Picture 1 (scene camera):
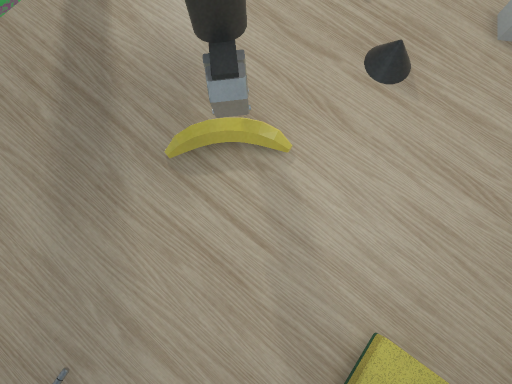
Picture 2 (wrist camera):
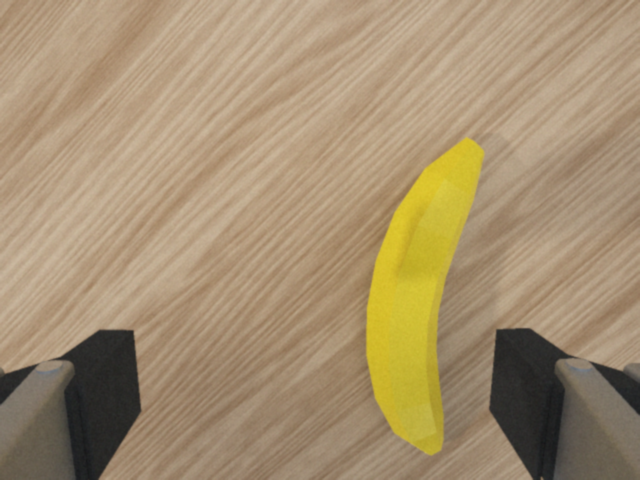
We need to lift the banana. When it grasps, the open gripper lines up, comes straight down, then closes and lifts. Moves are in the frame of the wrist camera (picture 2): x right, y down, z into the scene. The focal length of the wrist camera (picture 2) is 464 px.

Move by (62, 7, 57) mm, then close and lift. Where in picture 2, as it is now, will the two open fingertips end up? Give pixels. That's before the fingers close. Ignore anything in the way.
(362, 347) and (599, 346)

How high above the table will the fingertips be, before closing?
29 mm

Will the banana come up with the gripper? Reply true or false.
false

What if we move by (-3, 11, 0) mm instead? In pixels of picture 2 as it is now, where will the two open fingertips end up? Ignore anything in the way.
(125, 413) and (479, 412)

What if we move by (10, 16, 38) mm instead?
(213, 388) and (481, 387)
